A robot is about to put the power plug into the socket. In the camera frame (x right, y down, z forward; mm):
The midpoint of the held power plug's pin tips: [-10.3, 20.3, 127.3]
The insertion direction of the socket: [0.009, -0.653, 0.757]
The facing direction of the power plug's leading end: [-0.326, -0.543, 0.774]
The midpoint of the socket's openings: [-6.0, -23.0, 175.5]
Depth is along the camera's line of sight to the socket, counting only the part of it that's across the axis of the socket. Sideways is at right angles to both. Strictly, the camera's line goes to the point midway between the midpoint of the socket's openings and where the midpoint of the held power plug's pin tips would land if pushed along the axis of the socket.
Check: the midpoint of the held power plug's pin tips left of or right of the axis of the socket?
left
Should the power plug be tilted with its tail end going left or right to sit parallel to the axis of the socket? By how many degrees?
left, 19°
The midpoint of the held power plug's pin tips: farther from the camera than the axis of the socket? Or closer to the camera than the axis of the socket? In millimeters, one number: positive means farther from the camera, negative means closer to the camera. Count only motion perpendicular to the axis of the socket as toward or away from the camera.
+2
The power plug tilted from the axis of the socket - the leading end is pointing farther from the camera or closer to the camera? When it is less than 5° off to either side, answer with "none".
farther
